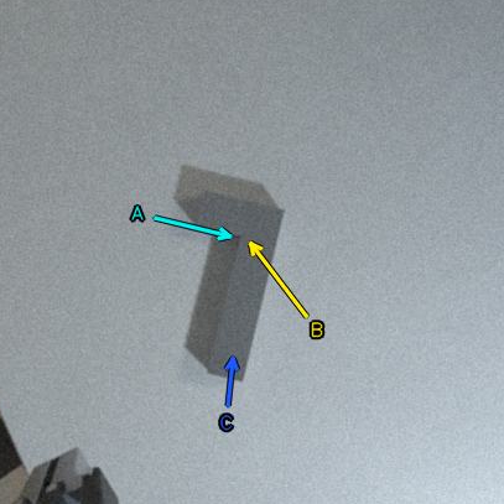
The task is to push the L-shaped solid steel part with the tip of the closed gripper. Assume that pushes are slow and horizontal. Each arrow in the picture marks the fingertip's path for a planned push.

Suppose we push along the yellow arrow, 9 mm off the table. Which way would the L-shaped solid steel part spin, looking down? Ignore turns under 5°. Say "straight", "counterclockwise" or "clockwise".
counterclockwise
